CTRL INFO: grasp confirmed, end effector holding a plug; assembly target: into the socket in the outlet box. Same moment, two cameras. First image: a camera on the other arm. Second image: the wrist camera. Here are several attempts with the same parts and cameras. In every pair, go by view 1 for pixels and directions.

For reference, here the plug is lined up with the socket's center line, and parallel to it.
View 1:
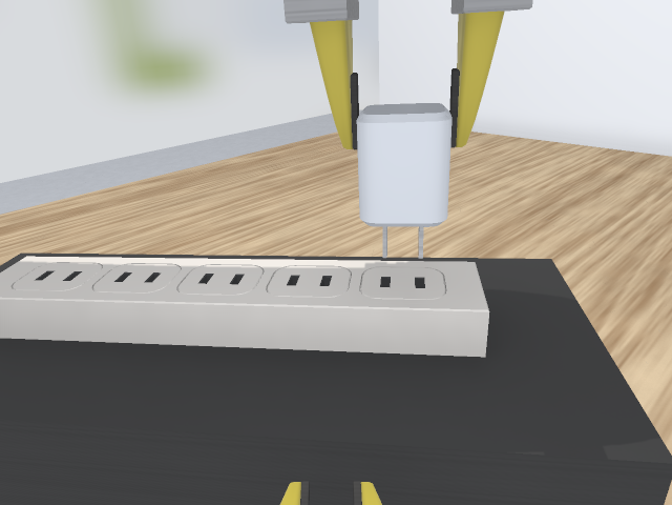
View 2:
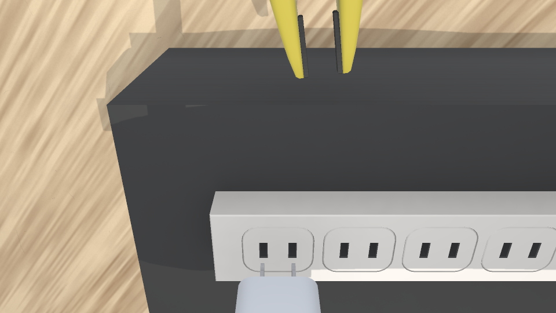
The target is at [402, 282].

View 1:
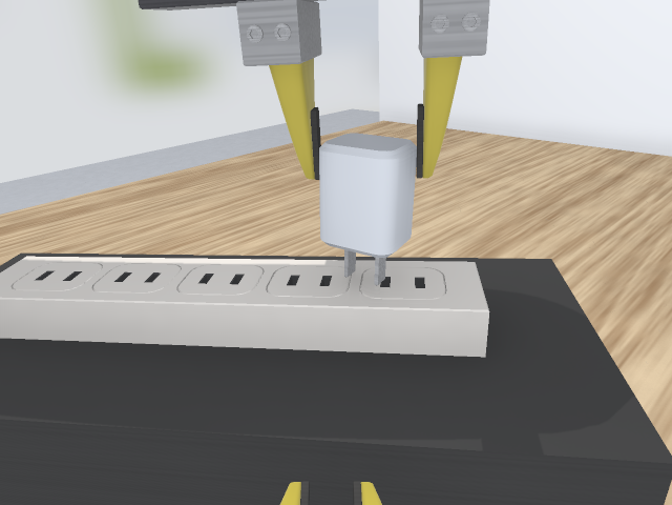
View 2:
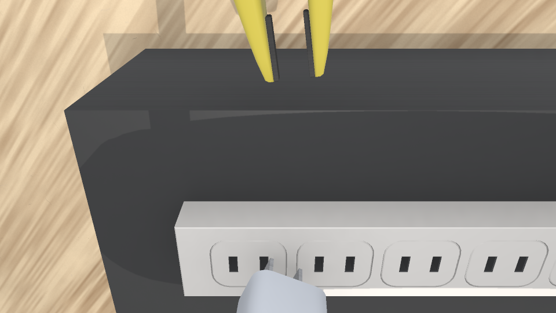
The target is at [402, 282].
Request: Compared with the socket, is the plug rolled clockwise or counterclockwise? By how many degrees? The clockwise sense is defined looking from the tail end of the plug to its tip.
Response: Clockwise, 23°
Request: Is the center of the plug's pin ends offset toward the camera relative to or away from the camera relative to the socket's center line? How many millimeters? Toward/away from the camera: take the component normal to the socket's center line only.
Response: Away, 2.2 mm
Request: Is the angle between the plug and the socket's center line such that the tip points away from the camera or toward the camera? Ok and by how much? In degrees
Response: 0°
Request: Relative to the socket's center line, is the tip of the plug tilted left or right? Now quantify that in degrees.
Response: Left, 3°
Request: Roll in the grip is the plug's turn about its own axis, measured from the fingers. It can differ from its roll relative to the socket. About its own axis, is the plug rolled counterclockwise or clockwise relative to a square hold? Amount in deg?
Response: Clockwise, 23°
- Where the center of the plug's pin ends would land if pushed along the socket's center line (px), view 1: [364, 279]

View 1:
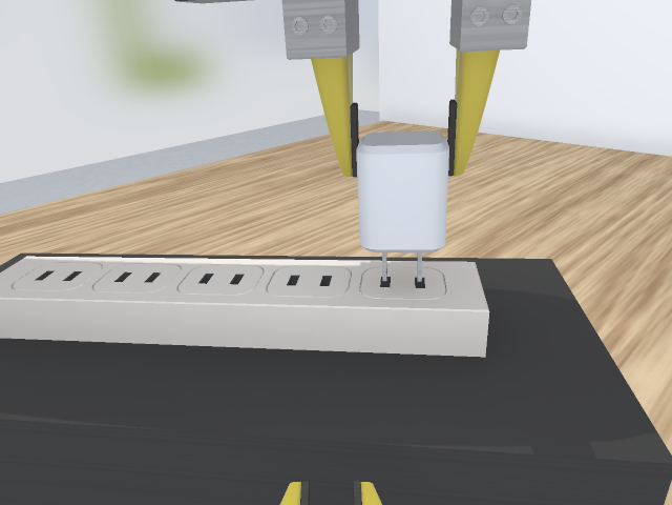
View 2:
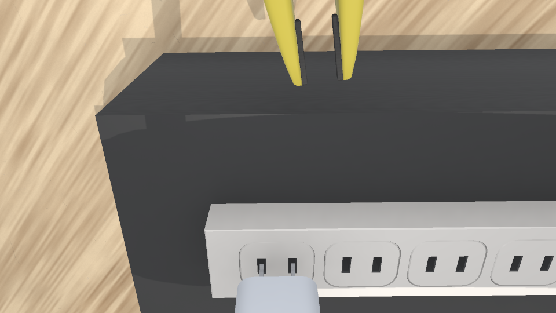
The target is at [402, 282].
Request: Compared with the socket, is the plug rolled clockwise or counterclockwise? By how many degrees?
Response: 0°
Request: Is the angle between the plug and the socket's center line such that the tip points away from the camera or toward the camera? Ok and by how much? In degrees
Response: 0°
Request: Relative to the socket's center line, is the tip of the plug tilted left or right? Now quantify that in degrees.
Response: 0°
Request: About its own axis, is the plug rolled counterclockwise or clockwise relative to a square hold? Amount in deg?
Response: Counterclockwise, 1°
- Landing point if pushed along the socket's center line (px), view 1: [402, 282]
